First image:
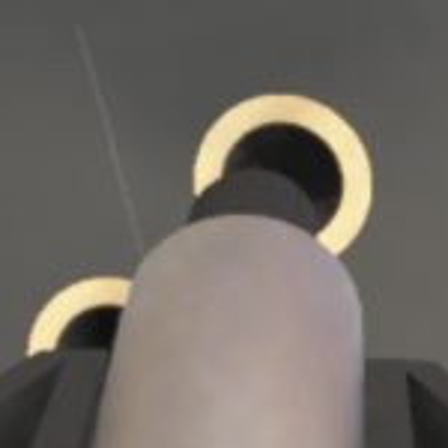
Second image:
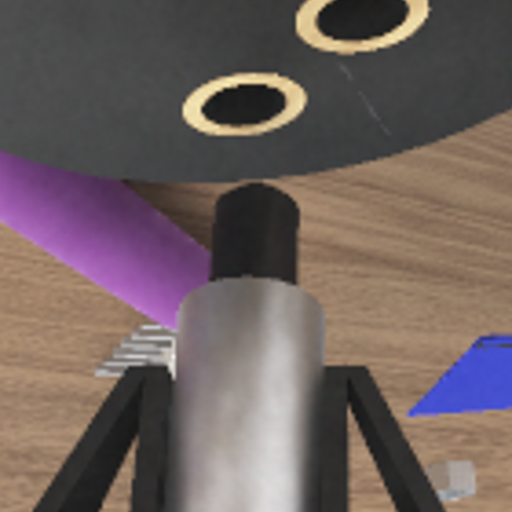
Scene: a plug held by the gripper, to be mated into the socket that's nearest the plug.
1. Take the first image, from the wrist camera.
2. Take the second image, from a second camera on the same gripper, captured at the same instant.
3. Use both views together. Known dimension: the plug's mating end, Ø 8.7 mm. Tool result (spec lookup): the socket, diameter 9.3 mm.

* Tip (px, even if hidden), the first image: (253, 220)
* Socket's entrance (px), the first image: (282, 183)
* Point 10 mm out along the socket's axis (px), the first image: (258, 214)
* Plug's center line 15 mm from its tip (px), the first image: (242, 331)
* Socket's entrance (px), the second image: (244, 105)
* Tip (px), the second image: (257, 200)
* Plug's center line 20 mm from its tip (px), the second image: (249, 371)
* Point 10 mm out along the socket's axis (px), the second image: (255, 189)
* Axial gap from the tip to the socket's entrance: 0.0113 m
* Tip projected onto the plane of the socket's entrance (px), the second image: (245, 105)
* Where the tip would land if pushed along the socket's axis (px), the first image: (281, 184)
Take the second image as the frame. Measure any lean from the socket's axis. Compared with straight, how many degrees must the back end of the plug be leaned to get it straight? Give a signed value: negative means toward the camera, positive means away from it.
+12°
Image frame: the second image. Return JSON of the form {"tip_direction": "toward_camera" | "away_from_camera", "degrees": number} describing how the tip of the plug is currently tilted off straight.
{"tip_direction": "away_from_camera", "degrees": 12}
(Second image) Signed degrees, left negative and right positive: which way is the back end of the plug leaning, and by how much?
-8°
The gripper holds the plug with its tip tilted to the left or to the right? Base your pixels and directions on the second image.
The tip is tilted to the right.
